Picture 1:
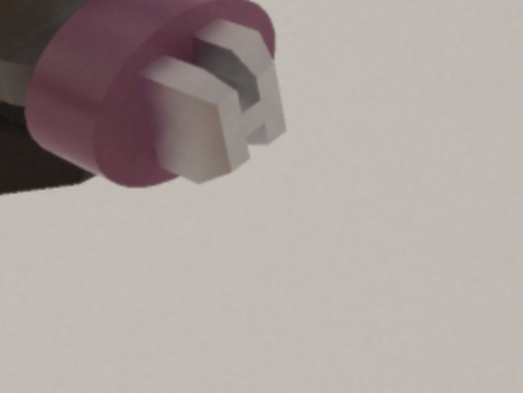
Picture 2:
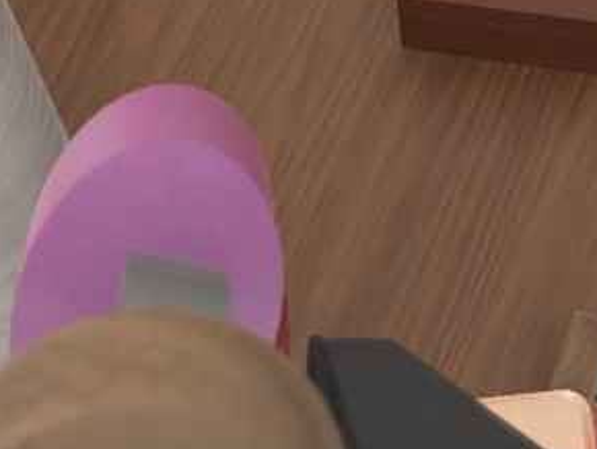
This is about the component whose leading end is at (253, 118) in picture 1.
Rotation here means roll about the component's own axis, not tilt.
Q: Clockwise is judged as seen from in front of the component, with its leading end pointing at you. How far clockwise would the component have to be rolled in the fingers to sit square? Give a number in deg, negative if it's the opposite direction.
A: 14.2
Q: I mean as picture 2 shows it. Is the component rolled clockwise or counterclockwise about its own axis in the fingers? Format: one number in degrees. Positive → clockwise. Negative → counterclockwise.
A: 14.2
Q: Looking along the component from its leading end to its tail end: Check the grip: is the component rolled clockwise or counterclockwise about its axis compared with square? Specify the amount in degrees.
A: counterclockwise, 14.2 degrees
